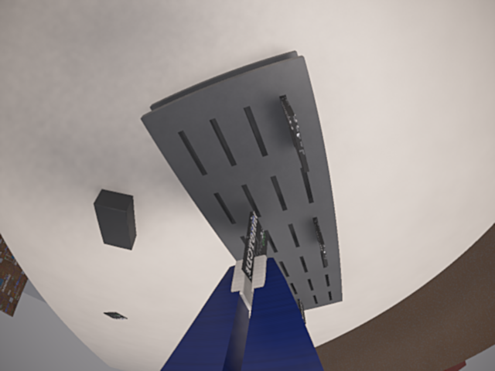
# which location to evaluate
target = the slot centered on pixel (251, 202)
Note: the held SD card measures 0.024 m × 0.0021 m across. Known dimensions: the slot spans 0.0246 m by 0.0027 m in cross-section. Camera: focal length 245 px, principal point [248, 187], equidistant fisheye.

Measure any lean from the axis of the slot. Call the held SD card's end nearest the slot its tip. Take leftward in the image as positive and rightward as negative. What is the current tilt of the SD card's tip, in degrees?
-8.6°
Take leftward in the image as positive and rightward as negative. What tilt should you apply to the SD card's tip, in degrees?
8.6°
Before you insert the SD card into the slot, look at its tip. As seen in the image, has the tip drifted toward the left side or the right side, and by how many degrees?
The right side, 8.6 degrees
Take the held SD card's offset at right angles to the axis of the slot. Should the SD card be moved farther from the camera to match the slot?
No
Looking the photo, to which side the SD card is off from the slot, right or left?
Right
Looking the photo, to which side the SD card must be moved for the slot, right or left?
Left
